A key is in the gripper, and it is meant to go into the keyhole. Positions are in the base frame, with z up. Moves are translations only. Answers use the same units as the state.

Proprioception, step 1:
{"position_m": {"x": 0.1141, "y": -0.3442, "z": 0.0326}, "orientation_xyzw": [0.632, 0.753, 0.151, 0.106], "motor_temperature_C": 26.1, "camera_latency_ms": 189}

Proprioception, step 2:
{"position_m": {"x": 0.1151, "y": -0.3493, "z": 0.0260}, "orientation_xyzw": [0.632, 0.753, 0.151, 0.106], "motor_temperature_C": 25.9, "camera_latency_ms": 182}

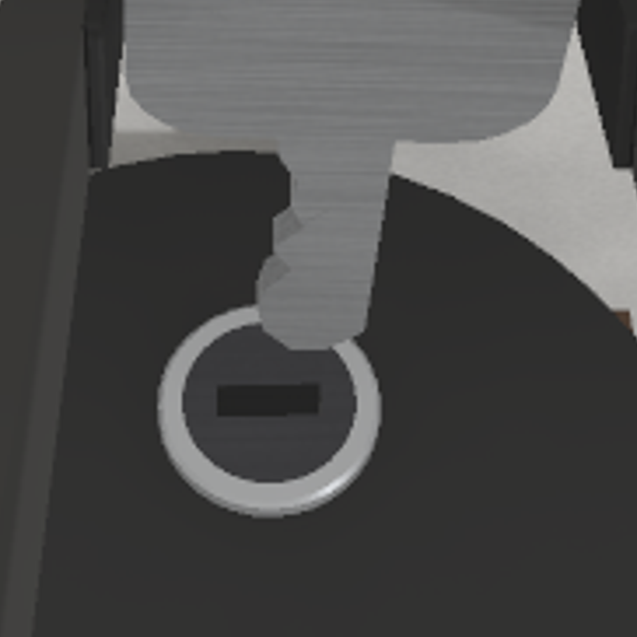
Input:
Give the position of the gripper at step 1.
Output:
{"x": 0.1141, "y": -0.3442, "z": 0.0326}
